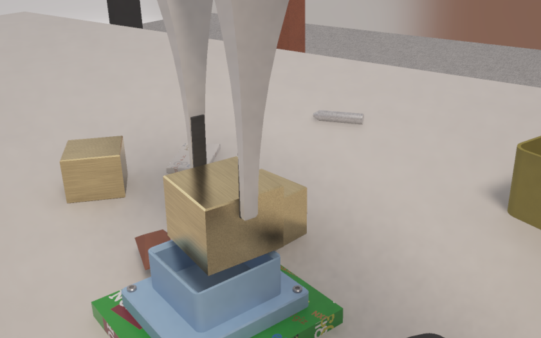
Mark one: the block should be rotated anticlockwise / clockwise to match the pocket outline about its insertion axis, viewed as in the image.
anticlockwise
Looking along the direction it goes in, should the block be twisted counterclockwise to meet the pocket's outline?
Yes.
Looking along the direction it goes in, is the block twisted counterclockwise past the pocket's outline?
No.
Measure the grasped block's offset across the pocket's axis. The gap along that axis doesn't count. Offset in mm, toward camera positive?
-4 mm
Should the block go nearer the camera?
Yes
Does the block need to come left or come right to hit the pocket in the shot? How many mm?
Left, 7 mm
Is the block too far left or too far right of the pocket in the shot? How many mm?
Right, 7 mm
